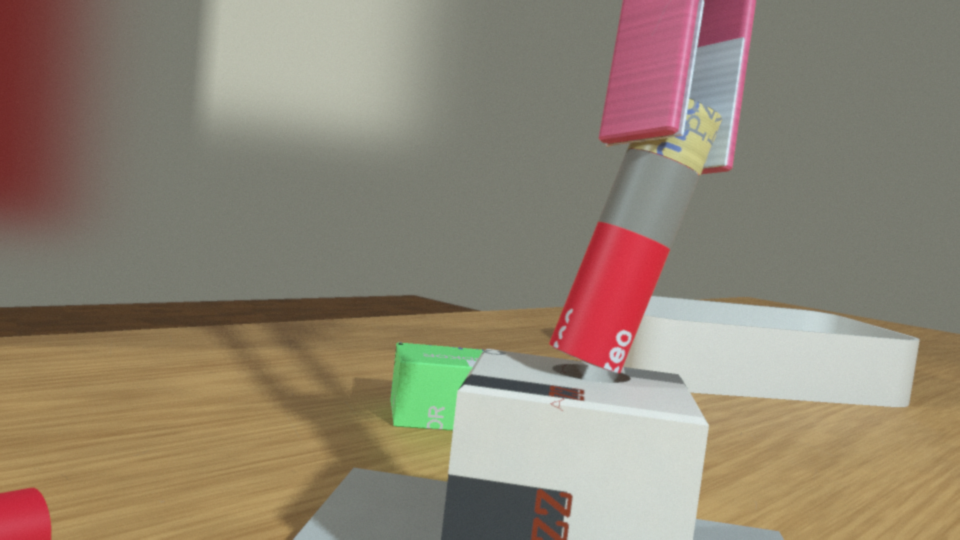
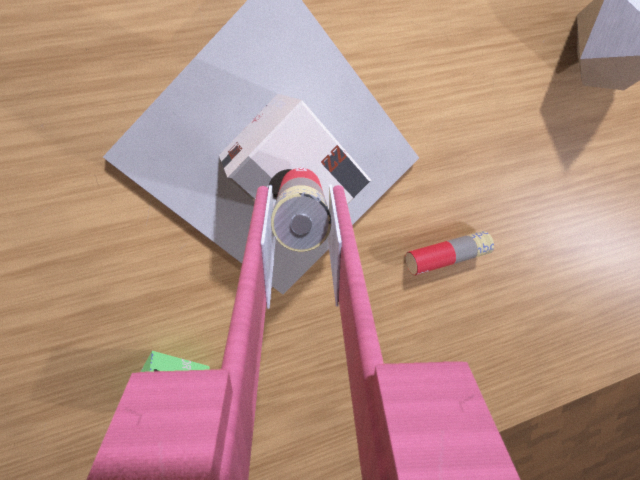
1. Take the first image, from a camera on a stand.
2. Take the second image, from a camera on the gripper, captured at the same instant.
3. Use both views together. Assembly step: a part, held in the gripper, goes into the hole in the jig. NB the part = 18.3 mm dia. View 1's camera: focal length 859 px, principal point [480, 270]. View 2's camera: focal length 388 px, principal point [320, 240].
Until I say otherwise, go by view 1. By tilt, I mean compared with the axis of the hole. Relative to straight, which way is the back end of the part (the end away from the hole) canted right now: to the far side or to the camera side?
Far side

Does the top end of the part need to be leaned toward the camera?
Yes

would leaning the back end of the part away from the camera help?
no

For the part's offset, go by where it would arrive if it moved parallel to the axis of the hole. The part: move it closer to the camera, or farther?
Farther

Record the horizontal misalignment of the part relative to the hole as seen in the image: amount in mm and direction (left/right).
2.1 mm left

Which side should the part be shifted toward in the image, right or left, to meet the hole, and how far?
Right, 2.1 mm

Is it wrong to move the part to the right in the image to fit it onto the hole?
No

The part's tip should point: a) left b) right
b

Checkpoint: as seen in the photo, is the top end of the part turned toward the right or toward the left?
right

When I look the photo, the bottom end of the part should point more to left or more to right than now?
right
